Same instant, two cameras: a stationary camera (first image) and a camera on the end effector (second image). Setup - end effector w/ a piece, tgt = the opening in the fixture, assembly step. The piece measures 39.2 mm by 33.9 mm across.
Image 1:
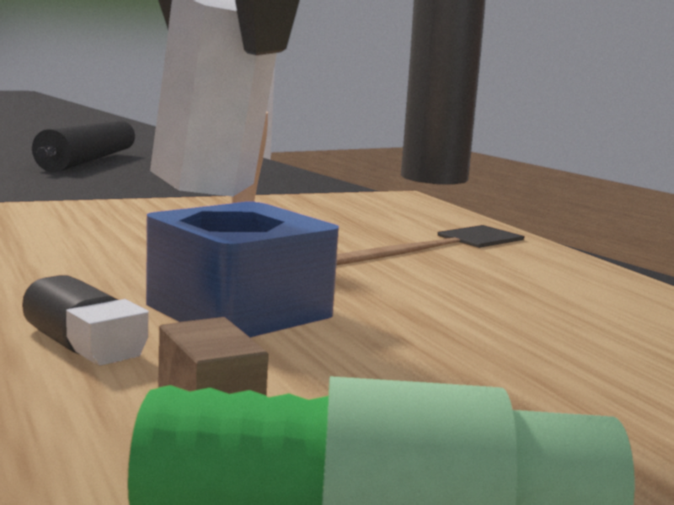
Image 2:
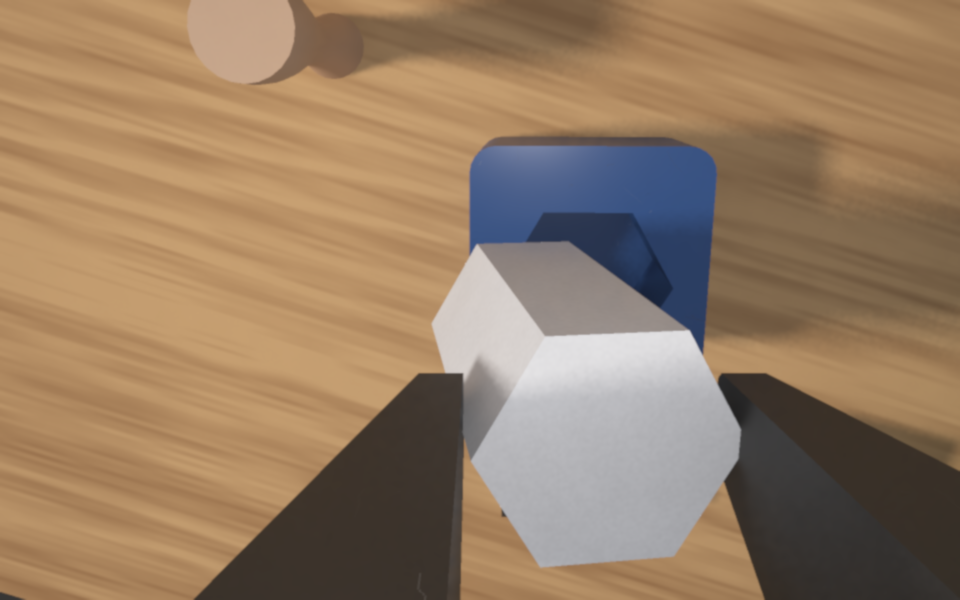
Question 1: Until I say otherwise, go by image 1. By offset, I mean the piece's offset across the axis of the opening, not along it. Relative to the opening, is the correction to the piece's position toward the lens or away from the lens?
Toward the lens
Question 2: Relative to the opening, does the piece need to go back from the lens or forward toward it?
Forward toward the lens, 9 mm.
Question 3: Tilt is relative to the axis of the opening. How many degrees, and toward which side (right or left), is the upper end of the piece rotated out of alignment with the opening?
7° to the right
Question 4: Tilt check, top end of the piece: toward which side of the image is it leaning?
Right
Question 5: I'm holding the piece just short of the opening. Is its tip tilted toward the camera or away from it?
Away from the camera.
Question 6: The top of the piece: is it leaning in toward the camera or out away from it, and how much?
In toward the camera, 9 degrees
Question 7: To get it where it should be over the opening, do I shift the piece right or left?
right
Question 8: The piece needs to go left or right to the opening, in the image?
Right
